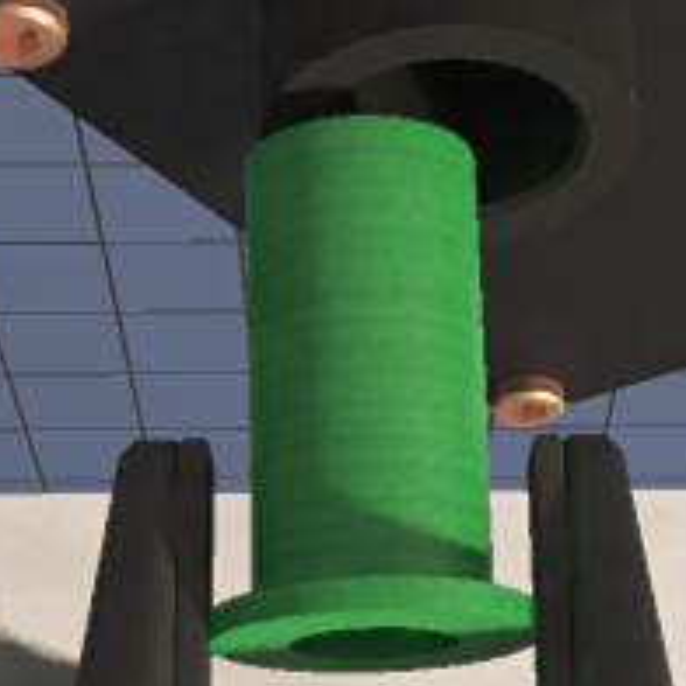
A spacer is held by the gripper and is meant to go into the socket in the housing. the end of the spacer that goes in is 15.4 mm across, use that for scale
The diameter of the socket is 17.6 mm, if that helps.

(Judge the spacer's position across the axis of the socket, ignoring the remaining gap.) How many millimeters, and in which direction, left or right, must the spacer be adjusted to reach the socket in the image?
6 mm, right
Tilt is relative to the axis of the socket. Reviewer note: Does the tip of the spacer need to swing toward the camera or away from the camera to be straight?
The tip needs to swing 10° away from the camera.
